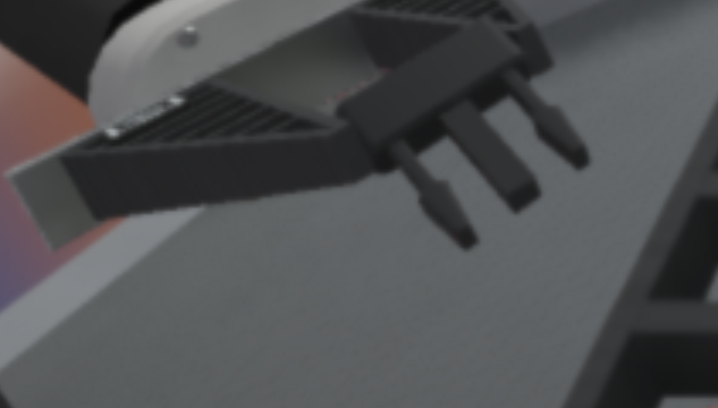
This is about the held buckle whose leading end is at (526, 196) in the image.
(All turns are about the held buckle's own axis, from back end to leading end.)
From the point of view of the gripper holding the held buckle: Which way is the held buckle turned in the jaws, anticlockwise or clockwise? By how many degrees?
6° clockwise
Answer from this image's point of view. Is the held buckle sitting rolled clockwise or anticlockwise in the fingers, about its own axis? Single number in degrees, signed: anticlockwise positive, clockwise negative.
+6
